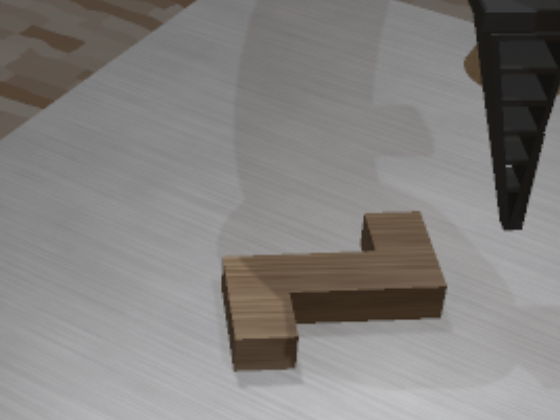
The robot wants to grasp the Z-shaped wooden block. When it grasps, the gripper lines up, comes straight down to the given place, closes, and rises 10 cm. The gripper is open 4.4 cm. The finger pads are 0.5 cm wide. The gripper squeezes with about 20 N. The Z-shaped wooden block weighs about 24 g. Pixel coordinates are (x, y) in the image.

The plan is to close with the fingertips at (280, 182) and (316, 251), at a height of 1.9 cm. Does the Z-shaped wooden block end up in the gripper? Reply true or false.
false
